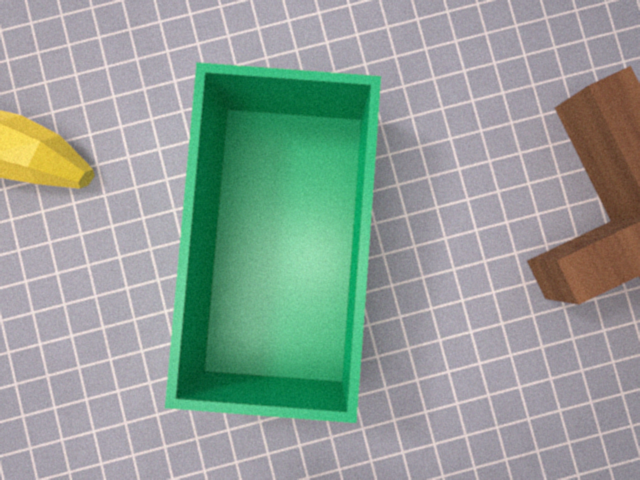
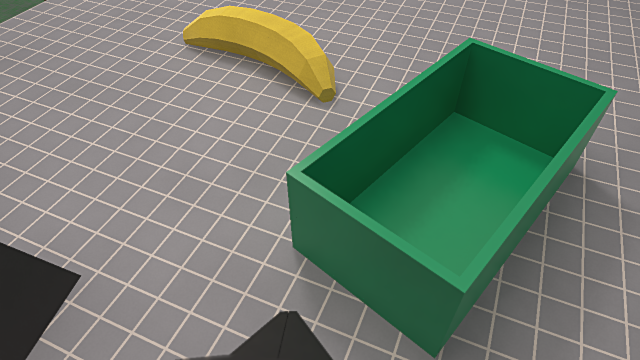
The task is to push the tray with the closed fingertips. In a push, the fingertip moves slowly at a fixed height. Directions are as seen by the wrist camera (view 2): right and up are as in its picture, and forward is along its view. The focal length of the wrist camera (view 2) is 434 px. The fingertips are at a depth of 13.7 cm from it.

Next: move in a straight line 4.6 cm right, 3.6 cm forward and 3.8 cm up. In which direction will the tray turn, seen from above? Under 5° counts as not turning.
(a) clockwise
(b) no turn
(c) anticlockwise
b

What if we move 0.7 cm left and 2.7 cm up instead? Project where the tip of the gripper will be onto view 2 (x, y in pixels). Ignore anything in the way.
(266, 238)

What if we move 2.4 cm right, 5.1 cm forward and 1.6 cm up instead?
(353, 249)

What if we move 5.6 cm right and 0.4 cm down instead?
(466, 338)
